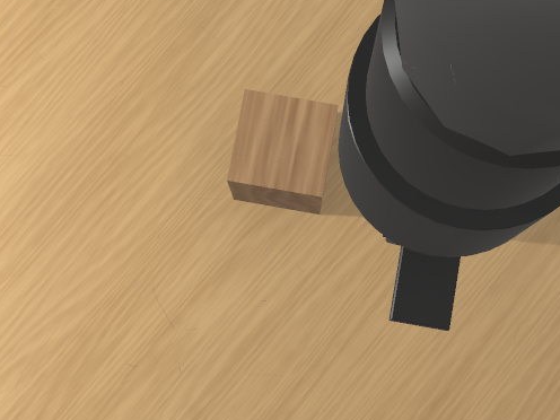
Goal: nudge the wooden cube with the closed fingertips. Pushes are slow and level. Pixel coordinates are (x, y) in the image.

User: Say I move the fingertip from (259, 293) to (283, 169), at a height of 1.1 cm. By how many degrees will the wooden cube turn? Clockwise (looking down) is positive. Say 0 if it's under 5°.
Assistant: 0
